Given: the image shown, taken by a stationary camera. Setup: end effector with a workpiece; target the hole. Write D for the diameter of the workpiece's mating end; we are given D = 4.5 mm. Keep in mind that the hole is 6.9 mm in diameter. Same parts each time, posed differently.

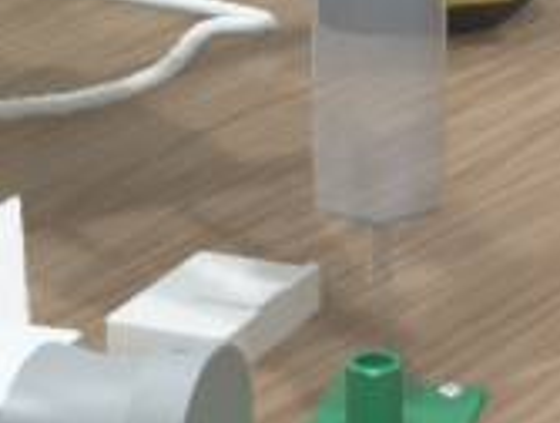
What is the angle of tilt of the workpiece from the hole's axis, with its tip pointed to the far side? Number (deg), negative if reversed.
0.0

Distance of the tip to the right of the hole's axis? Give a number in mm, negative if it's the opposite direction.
1.3

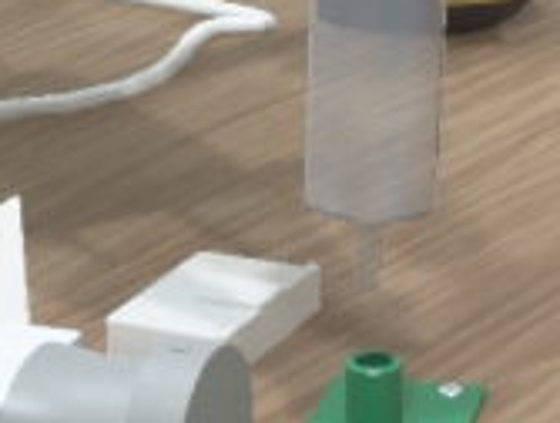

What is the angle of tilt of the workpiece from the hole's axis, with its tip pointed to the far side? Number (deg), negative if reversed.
-1.6

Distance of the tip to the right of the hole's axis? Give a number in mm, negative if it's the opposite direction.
-0.9

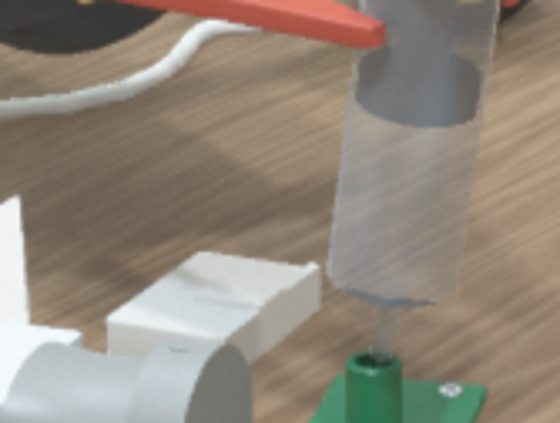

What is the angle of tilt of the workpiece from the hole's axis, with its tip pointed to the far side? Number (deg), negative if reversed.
5.0

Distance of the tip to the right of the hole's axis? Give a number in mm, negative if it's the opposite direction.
1.2

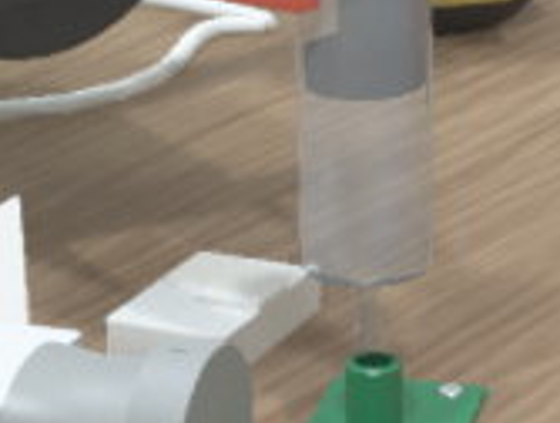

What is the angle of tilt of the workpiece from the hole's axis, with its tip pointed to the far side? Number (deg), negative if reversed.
0.0

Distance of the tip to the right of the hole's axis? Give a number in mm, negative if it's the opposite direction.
-1.0

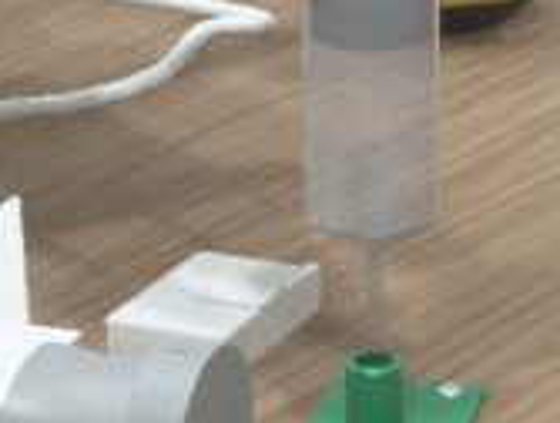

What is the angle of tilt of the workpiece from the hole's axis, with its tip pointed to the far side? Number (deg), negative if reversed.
0.1

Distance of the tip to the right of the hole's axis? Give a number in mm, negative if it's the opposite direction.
0.0

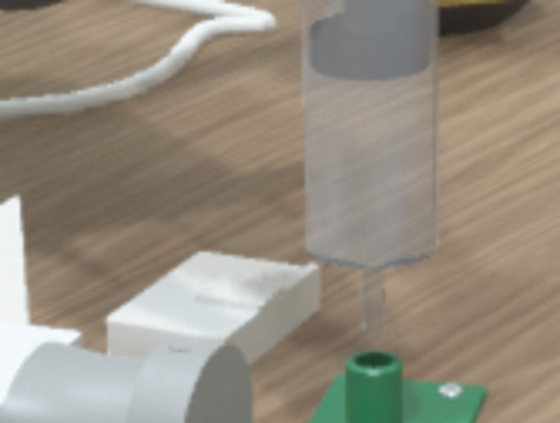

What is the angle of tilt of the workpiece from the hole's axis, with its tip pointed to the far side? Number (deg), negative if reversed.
0.0

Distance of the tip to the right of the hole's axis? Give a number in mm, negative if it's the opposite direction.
0.0

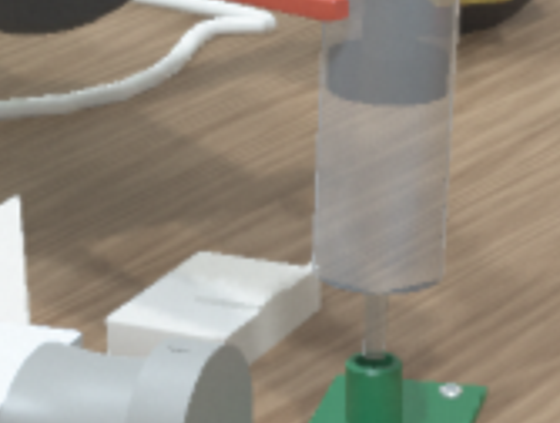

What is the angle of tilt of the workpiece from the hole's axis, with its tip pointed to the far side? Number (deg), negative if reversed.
-1.4

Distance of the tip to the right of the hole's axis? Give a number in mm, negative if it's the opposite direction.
-0.1

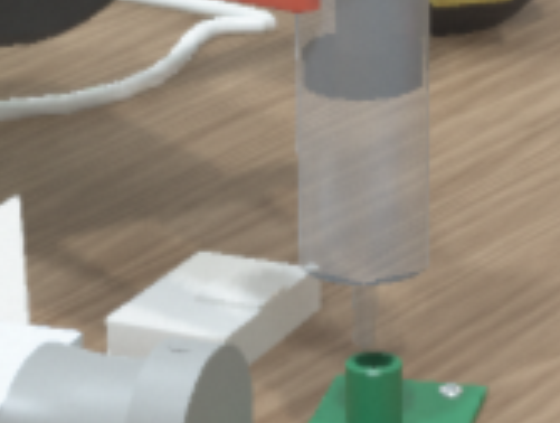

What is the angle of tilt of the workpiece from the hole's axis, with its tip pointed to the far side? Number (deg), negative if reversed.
0.2

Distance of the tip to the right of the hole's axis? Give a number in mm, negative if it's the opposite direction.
-1.4
